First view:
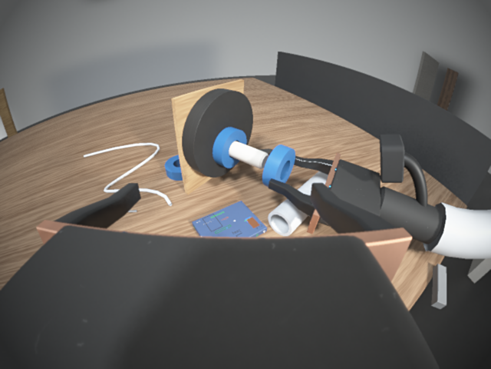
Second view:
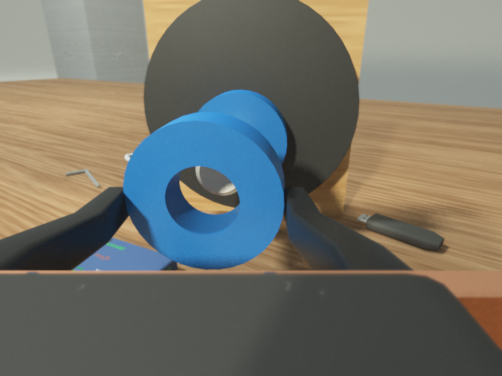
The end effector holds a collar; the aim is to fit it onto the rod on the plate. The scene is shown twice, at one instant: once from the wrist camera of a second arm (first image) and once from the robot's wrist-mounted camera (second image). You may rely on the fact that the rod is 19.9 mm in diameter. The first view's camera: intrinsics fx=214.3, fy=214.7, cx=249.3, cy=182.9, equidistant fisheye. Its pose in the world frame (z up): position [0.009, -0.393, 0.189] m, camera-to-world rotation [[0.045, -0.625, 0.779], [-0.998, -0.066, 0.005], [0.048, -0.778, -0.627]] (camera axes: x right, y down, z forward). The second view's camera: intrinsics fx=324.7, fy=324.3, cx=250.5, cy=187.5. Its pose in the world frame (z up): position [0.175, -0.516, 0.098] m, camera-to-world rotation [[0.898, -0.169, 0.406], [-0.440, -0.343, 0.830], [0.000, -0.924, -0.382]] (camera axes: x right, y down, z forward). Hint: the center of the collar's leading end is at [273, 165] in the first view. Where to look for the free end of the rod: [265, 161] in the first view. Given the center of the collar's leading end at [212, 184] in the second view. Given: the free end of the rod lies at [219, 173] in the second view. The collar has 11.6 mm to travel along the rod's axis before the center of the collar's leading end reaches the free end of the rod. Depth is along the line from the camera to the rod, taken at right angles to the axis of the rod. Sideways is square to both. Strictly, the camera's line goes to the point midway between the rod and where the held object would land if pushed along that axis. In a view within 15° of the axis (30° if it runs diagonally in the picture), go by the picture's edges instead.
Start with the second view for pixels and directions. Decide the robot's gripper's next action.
It's lined up and straight, so slide it straight on.
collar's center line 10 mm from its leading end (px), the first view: [281, 168]
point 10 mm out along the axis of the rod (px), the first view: [272, 164]
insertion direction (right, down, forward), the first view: [-0.82, -0.39, 0.42]
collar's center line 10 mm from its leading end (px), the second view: [205, 196]
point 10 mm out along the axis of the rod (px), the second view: [214, 183]
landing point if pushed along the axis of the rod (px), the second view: [219, 173]
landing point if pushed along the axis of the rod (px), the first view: [265, 161]
